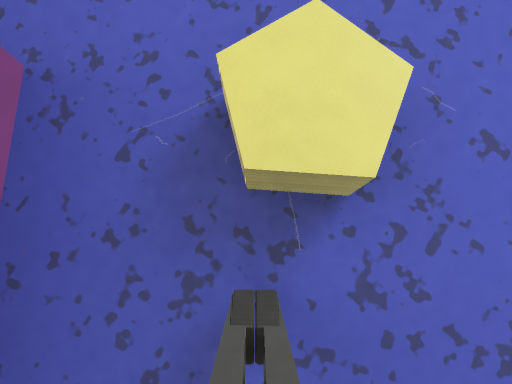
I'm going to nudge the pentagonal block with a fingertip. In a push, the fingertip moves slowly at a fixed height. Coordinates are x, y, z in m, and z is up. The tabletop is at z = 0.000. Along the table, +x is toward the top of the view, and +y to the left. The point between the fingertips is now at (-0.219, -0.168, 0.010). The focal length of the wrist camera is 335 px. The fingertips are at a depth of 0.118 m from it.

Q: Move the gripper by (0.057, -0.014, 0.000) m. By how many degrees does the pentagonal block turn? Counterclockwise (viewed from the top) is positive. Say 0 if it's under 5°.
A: 0
